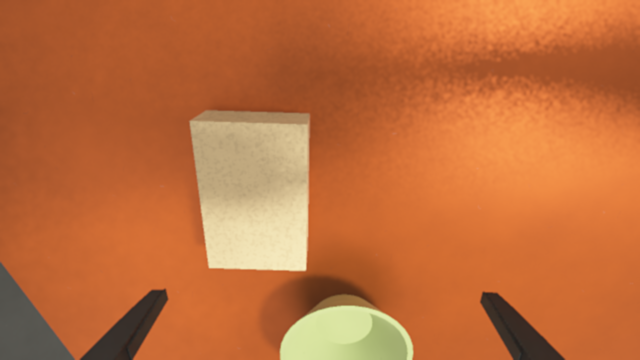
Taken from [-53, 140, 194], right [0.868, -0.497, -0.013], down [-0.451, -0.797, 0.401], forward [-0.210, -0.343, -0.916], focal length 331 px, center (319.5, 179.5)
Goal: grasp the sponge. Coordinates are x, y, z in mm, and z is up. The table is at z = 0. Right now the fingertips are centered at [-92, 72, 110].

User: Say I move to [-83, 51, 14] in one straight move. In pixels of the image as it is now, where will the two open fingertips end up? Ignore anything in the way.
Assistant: [270, 199] and [438, 200]

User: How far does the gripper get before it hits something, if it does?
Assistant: About 87 mm
